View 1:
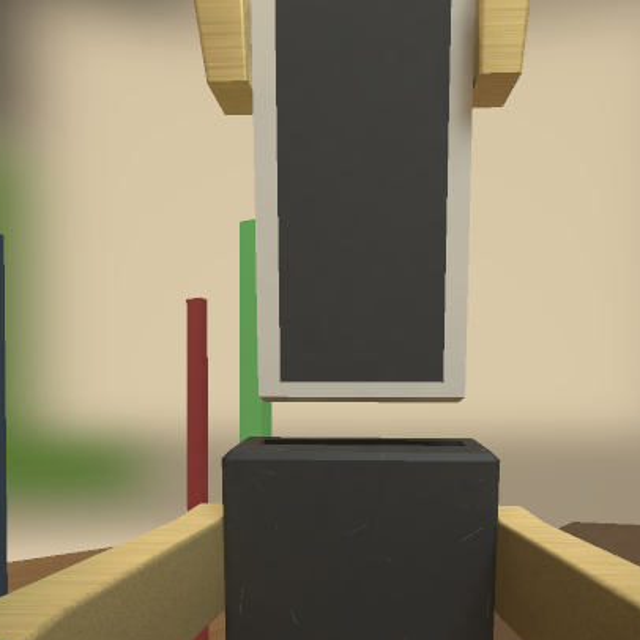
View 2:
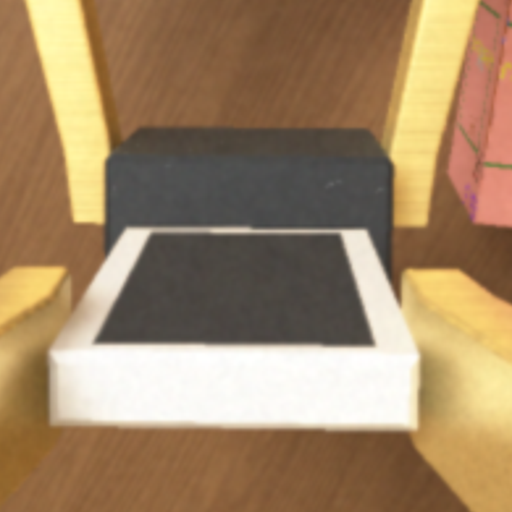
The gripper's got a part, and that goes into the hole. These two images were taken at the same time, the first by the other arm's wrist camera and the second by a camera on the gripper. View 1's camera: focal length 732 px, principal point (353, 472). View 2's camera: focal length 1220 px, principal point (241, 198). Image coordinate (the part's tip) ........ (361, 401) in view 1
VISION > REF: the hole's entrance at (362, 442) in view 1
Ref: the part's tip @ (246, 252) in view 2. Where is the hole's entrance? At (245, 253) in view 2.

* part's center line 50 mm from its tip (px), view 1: (362, 197)
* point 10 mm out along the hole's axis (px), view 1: (362, 404)
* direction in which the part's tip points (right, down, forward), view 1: [0.00, 0.99, 0.16]
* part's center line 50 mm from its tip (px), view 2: (240, 309)
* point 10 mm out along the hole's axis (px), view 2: (244, 262)
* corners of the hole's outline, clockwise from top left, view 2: (129, 225), (363, 228), (362, 281), (129, 278)
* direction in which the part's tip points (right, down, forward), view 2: [0.02, -0.16, 0.99]
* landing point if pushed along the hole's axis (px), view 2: (247, 242)
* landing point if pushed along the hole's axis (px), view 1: (361, 443)
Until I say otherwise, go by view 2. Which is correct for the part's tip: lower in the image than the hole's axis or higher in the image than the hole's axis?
higher
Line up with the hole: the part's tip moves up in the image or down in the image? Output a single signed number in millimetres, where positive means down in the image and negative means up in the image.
2.5
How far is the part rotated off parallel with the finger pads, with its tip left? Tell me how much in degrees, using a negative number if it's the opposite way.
-1
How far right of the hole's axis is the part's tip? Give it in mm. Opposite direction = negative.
0.3
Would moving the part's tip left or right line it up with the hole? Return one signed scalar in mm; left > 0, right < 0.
0.3
